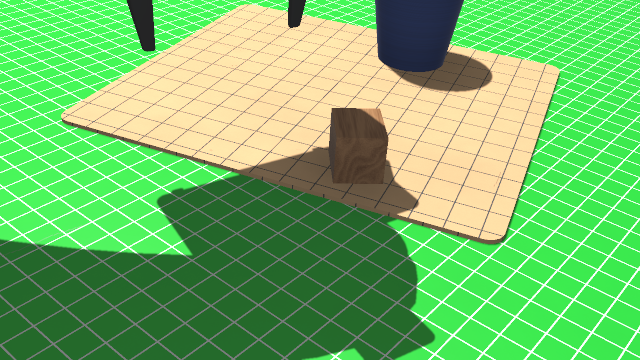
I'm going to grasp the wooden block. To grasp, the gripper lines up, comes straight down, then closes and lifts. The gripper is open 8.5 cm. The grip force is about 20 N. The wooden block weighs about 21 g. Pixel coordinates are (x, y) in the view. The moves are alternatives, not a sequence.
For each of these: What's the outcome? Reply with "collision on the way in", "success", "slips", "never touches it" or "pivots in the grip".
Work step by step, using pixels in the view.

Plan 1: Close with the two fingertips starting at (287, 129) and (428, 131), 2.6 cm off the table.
Way in: clear.
The fingers overlap it by 0.6 cm from their tips.
Width at the pads: 2.9 cm
Once gripped, the pads press on it head-on.
Weight: about 21 g
Center of mass: (356, 145), 0.1 cm horizontally from the middle of where it's gripped
The pads can hold that.
Answer: success

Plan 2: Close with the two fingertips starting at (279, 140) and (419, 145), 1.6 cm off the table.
Way in: clear.
The fingers overlap it by 1.6 cm from their tips.
Width at the pads: 2.9 cm
Once gripped, the pads press on it head-on.
Weight: about 21 g
Center of mass: (356, 145), 0.2 cm horizontally from the middle of where it's gripped
The pads can hold that.
Answer: success

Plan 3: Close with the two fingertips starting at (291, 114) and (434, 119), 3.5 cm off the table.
Way in: clear.
Between the pads: nothing. They close 0.3 cm short of it.
Answer: never touches it
